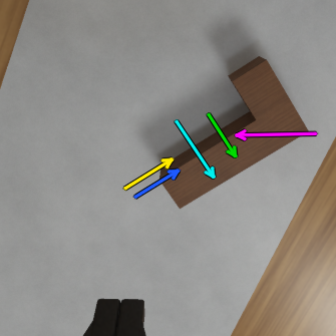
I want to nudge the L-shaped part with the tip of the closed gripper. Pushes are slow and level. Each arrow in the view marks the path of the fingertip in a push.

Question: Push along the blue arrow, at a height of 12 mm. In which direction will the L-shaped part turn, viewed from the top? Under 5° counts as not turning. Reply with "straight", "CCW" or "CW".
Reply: straight
